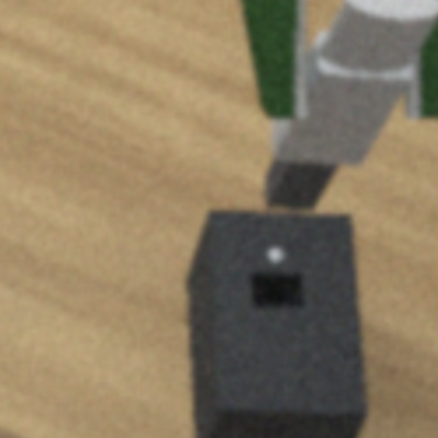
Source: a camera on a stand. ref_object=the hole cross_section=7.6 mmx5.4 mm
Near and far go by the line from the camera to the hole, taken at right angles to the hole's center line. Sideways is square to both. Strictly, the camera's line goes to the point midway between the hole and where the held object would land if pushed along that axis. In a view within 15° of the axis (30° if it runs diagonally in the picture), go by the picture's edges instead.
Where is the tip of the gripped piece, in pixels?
[288, 195]
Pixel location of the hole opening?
[277, 289]
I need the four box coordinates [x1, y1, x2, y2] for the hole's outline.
[251, 272, 304, 307]
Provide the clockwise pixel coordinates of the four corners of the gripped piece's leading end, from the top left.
[263, 178], [310, 182], [313, 212], [265, 208]
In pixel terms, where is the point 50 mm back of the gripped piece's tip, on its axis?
[379, 29]
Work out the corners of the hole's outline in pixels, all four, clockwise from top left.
[251, 272], [301, 274], [304, 307], [253, 305]
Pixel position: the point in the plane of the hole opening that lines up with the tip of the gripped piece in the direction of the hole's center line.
[265, 257]
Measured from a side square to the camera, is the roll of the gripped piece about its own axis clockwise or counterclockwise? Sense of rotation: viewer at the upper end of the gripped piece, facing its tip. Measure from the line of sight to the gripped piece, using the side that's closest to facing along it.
counterclockwise
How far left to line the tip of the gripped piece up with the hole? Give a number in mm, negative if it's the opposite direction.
-3
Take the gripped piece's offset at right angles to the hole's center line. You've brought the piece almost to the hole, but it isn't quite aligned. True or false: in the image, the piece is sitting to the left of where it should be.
True
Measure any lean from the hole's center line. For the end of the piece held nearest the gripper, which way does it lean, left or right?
right
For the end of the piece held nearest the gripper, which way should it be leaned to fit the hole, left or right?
left
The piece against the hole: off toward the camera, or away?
away
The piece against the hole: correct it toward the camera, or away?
toward the camera
